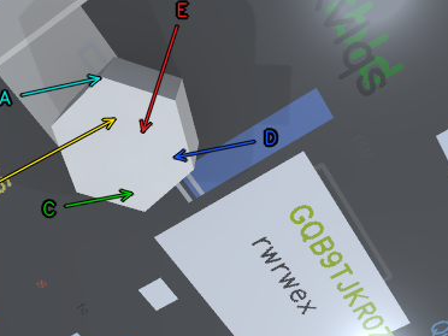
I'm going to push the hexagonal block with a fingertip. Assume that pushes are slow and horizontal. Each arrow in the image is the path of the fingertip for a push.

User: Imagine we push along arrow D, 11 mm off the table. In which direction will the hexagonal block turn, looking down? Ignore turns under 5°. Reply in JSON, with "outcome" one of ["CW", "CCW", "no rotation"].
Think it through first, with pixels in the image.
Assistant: The push goes from (254, 141) to (175, 157).
In the image, it goes mostly left.
The center of mass is at (129, 135).
The push's line passes below the center of mass.
Pushing left, below the center of mass, turns it clockwise.
Answer: {"outcome": "CW"}
